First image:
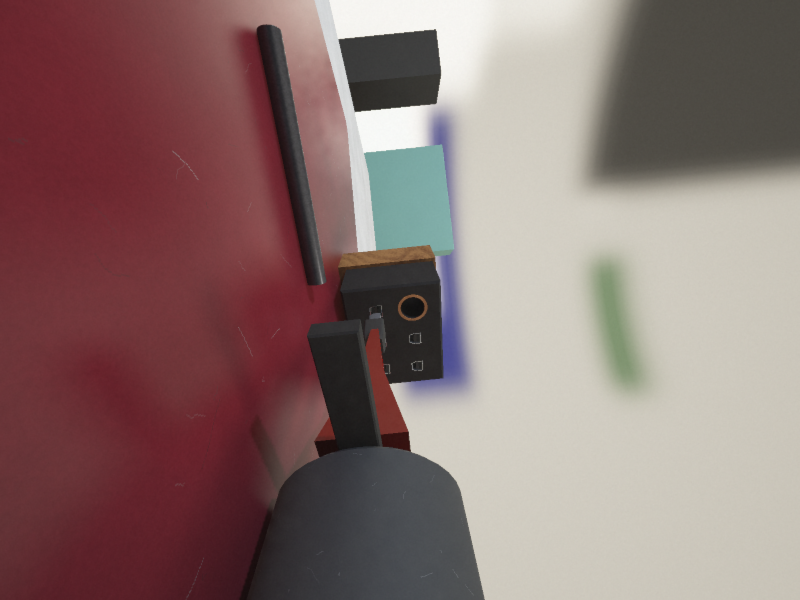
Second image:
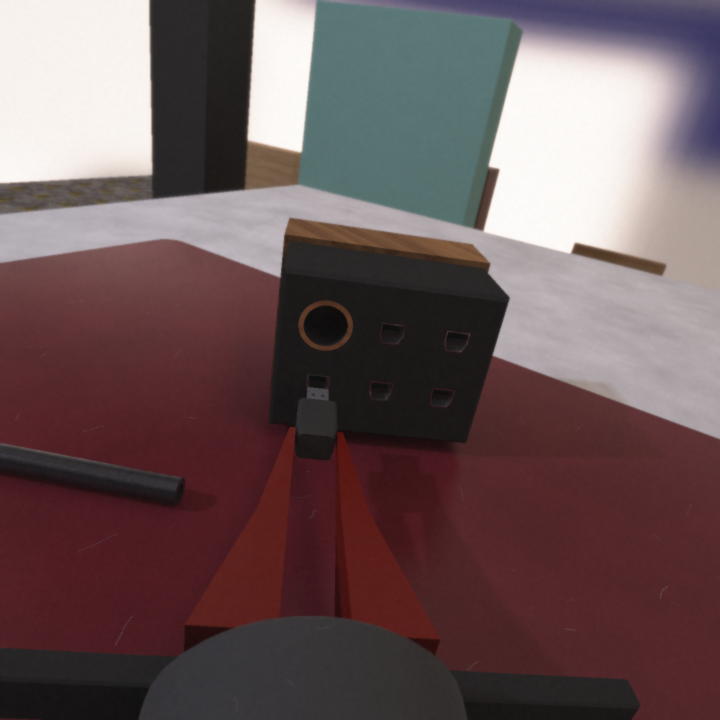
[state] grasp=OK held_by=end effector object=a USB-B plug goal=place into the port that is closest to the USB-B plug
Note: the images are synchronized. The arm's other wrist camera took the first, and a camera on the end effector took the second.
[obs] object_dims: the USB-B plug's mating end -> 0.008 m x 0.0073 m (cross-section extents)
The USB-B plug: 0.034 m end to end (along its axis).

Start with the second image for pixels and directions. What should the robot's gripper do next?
It's lined up and straight, so guide it straight in.
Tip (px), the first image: [375, 318]
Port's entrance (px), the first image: [375, 311]
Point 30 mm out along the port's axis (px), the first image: [374, 335]
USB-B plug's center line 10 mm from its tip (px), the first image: [375, 326]
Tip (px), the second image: [317, 395]
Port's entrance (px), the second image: [317, 384]
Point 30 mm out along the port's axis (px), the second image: [316, 426]
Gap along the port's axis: 0.9 cm
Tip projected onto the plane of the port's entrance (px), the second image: [317, 384]
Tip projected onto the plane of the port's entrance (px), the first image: [375, 311]
